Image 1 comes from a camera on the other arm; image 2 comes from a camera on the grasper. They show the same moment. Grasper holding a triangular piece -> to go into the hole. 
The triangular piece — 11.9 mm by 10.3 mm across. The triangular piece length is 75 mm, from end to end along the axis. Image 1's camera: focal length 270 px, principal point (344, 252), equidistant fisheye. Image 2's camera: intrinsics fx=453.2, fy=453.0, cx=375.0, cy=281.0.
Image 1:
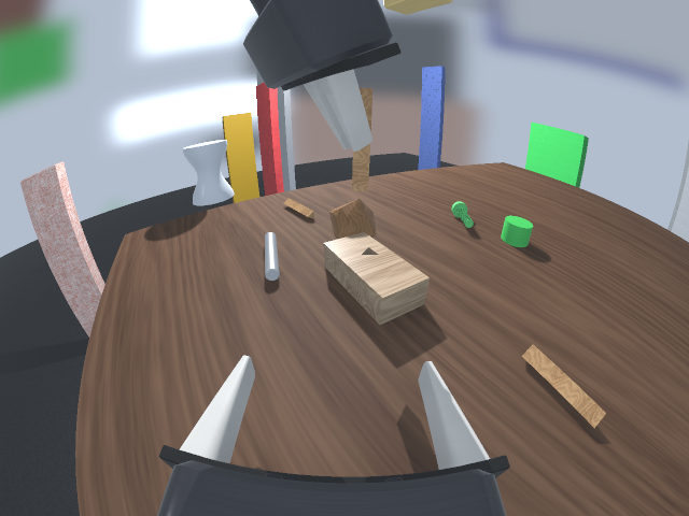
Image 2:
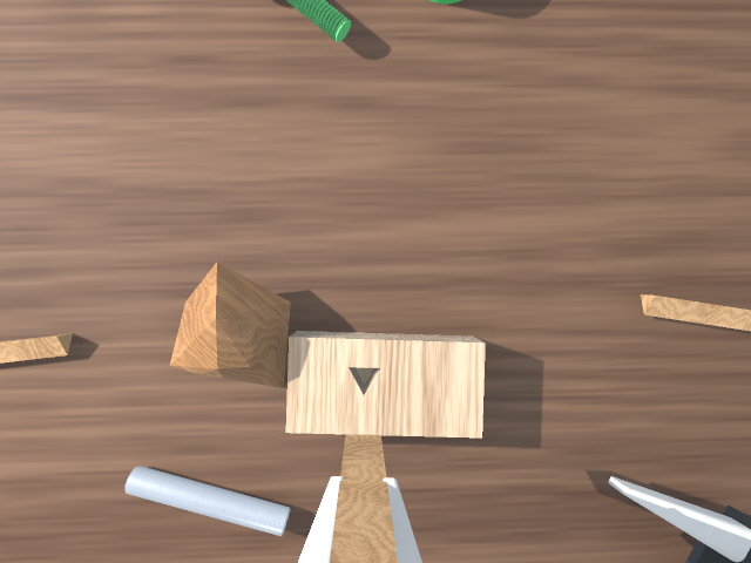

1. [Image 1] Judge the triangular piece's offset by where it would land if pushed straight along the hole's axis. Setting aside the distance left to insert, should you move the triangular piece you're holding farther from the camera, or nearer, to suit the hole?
Farther
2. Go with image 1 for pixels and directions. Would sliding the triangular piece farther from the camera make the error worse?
No
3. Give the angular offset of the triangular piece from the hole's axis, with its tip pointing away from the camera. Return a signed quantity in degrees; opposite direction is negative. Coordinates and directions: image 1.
-0.8
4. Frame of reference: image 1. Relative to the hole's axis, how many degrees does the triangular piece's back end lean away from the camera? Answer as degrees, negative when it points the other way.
0.8
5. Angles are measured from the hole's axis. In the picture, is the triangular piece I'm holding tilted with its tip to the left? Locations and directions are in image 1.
Yes
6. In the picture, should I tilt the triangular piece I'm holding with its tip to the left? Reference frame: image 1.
No
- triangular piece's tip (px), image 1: (359, 190)
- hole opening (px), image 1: (369, 252)
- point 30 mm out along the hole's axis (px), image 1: (370, 219)
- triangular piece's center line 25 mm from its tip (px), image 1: (361, 156)
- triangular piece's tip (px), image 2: (363, 444)
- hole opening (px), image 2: (364, 377)
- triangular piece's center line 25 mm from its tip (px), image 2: (363, 473)
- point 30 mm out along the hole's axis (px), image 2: (364, 393)
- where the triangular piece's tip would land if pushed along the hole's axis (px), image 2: (364, 400)
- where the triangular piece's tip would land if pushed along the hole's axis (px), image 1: (358, 255)
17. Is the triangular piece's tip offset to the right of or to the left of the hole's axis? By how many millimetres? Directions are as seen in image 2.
0.3 mm left
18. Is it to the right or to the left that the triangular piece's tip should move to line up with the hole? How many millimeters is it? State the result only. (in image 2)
0.3 mm right
